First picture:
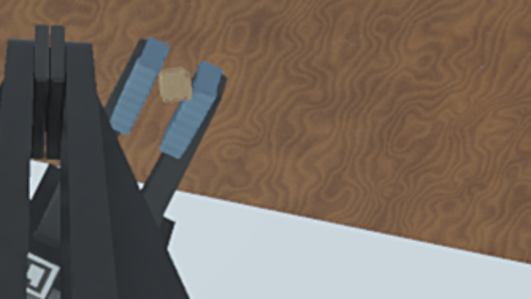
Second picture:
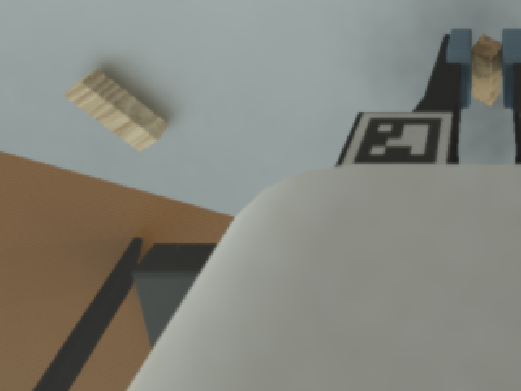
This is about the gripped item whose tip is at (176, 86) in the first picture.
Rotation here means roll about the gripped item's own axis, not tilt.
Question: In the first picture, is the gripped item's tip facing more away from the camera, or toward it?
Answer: toward
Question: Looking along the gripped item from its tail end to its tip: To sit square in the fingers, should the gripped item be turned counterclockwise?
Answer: yes
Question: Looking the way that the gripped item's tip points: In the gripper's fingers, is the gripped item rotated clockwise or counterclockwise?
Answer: clockwise
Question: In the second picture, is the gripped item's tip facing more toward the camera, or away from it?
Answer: away
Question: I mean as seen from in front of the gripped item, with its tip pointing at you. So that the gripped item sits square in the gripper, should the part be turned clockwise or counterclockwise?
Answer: clockwise
